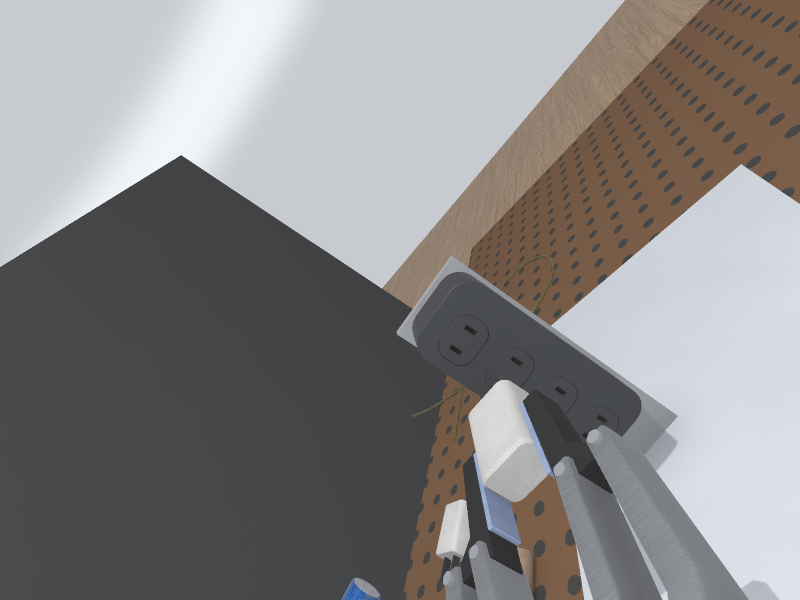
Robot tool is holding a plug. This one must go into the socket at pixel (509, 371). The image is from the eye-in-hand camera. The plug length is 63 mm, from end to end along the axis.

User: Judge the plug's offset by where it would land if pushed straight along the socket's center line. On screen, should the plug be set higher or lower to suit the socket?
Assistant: higher
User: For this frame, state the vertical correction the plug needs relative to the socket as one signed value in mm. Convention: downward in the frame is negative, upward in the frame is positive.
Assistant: +3.5 mm
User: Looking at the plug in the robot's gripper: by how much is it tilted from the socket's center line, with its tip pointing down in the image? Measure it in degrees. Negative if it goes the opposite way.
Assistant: -7
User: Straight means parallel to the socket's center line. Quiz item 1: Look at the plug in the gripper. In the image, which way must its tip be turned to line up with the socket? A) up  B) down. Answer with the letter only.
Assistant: B
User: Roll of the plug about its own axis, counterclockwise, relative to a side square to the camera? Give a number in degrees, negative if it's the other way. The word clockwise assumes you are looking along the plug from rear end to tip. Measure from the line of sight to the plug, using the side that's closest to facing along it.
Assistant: 35
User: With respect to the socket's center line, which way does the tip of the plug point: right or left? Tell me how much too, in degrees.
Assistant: 5 degrees right
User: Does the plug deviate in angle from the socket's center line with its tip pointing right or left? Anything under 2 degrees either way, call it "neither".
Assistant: right
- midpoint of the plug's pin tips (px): (492, 386)
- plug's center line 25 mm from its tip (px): (502, 414)
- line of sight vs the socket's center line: 28 degrees
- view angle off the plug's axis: 33 degrees
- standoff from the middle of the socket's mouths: 9.4 mm
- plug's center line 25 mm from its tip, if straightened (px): (507, 408)
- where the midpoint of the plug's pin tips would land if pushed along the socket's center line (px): (487, 378)
